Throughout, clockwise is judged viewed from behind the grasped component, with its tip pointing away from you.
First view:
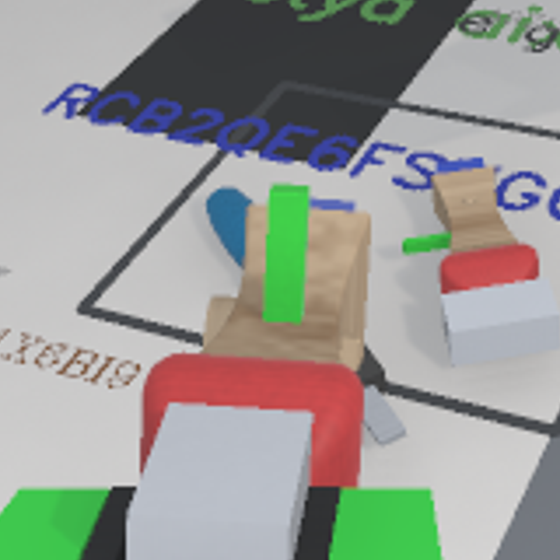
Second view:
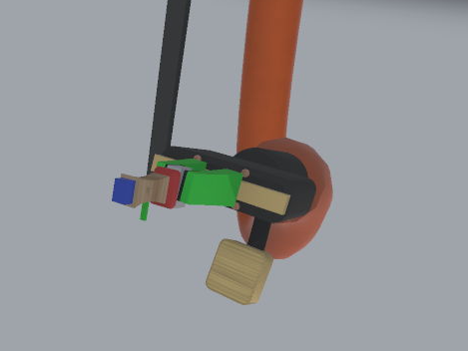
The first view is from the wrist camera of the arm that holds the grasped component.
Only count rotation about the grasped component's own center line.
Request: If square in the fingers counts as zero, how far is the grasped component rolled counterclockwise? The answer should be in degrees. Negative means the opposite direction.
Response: -4
